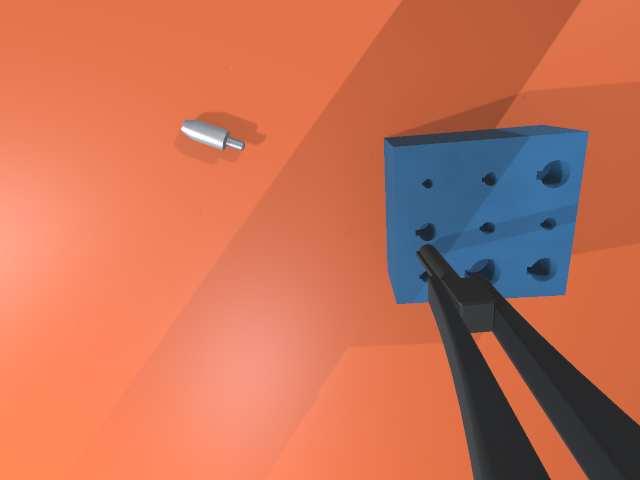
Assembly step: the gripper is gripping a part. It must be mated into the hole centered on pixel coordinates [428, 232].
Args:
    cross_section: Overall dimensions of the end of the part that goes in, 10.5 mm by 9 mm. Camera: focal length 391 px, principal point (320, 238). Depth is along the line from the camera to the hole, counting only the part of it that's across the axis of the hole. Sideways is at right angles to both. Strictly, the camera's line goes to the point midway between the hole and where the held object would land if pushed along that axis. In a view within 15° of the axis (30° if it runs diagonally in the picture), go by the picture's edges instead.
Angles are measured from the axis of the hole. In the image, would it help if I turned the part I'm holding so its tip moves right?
Yes
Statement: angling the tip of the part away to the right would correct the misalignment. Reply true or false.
true
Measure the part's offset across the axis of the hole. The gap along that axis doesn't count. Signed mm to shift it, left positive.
-5.7 mm
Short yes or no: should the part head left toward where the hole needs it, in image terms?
No
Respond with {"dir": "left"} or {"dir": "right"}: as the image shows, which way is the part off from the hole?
{"dir": "left"}
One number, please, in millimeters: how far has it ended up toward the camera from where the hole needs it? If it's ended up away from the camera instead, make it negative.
-7.6 mm
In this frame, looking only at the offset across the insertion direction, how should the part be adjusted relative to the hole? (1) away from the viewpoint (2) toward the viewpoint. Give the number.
2
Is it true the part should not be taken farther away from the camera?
Yes
